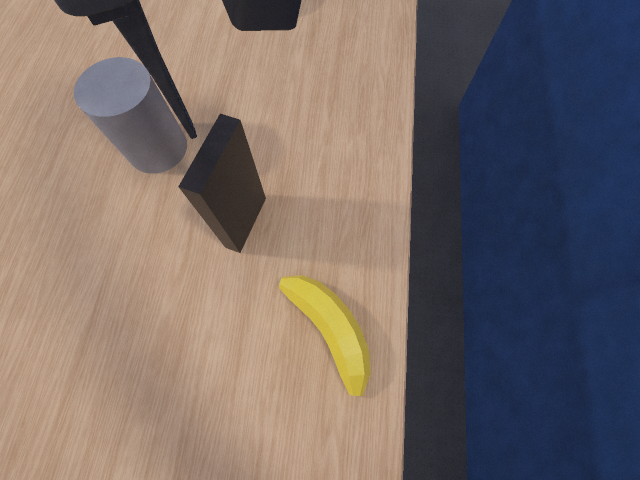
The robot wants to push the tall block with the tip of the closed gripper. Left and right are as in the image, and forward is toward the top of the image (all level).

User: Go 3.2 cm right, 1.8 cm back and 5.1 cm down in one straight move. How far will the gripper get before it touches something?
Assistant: About 1.0 cm
